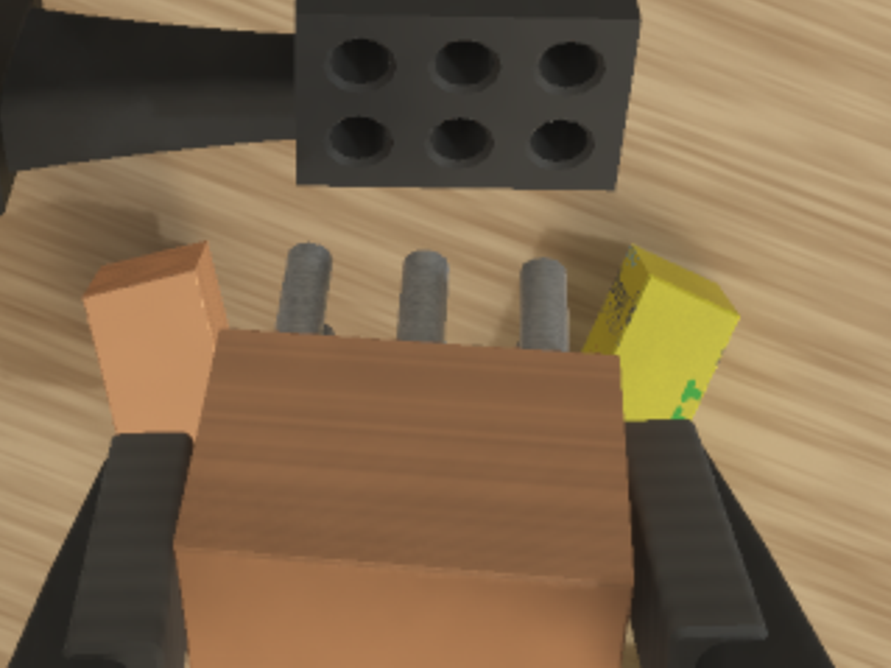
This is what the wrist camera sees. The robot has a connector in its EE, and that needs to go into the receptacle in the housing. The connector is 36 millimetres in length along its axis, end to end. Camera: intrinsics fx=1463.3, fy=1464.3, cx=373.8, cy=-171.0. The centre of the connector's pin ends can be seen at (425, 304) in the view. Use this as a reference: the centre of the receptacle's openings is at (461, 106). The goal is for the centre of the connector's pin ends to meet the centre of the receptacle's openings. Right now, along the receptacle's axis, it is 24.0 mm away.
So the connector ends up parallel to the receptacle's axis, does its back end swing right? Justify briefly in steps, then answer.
Leading end at (425, 304)
30 mm back along its center line: (405, 580)
If it were straight, that would be at (435, 581)
The difference has a component of 30.3 px left
At about 11.37 px/mm, that's 30.3 / 11.37 = 2.7 mm
Its back end leans asin(2.7 / 30) = 5° that way, so its leading end points right
=> yes
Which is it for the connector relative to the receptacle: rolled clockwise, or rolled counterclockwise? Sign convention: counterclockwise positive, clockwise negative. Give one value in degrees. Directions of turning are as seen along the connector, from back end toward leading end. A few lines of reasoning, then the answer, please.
Across its leading end, its midline runs from (296, 295) to (555, 313)
Matched to the receptacle, that would run from (296, 293) to (555, 315)
So it's rolled about 2° counterclockwise
=> 2
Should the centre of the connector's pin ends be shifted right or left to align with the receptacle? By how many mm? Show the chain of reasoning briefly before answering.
Leading end at (425, 304), receptacle at (461, 106)
Gap along the axis ≈ 24.0 mm
Pushed straight in, it lands at (419, 141)
Its miss has a component of 44.4 px left
Scale that way ≈ 8.48 px/mm
Offset = 44.4 / 8.48 = 5.2 mm
=> 5.2 mm right
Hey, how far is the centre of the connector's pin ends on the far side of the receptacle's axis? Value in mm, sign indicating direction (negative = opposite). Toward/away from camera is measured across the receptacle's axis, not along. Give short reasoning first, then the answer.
Leading end at (425, 304), receptacle at (461, 106)
Gap along the axis ≈ 24.0 mm
Pushed straight in, it lands at (419, 141)
Its miss has a component of 33.0 px to the far side
Scale that way ≈ 6.25 px/mm
Offset = 33.0 / 6.25 = 5.3 mm
=> 5.3
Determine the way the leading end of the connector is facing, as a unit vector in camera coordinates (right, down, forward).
[0.09, -0.54, 0.84]
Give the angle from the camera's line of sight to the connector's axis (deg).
51
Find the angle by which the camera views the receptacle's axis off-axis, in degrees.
43
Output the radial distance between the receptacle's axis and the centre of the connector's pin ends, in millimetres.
7.4
